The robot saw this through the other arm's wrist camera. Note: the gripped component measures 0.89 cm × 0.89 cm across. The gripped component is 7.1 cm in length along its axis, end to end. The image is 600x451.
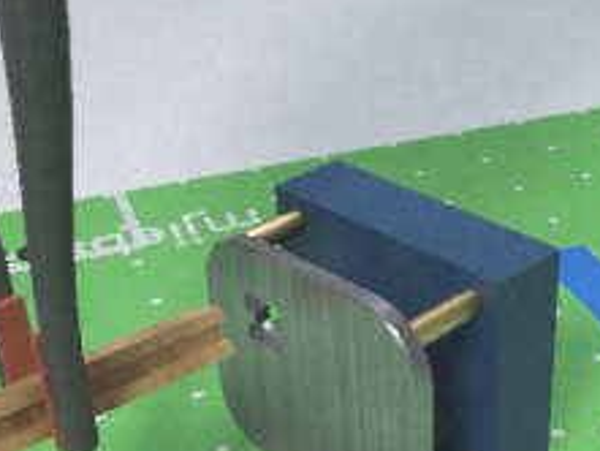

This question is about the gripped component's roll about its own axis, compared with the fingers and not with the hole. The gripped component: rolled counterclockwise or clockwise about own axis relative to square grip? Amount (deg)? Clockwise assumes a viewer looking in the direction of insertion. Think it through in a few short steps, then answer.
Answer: Across its tip, its midline runs from (208,306) to (223,352)
Square in the fingers, that would run from (213,308) to (218,350)
So it's rolled about 22° counterclockwise
So: Counterclockwise, 22°
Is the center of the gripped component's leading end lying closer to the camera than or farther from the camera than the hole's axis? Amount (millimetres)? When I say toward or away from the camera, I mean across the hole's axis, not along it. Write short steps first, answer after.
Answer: Tip at (215,329), hole at (263,323)
Gap along the axis ≈ 10.9 mm
Pushed straight in, it lands at (262,307)
Its miss has a component of 6.1 px closer to the camera
Scale that way ≈ 2.79 px/mm
Offset = 6.1 / 2.79 = 2.2 mm
So: Closer, 2.2 mm
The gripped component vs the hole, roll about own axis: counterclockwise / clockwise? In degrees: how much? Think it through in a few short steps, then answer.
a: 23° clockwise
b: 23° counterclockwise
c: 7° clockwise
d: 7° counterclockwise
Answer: Across its tip, its midline runs from (208,306) to (223,352)
Matched to the hole, that would run from (213,308) to (218,350)
So it's rolled about 23° counterclockwise
So: b
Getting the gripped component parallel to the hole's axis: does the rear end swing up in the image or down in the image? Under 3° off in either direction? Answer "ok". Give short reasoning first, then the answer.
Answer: Tip at (215,329)
30 mm back along its center line: (69,393)
If it were straight, that would be at (73,399)
The difference has a component of 7.3 px up in the image
At about 6.08 px/mm, that's 7.3 / 6.08 = 1.2 mm
Its rear end leans asin(1.2 / 30) = 2° that way, so its tip points down in the image
So: ok
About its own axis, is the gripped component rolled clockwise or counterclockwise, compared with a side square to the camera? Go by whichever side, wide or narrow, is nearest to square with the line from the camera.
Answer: Clockwise
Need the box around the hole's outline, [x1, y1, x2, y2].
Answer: [245, 292, 282, 353]
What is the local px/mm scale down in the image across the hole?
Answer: 5.4
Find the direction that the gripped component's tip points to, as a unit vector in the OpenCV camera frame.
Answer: [0.72, -0.41, 0.57]
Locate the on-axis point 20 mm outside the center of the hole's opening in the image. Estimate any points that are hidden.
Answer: (177,366)
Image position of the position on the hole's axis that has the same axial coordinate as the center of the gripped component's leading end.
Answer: (218,346)
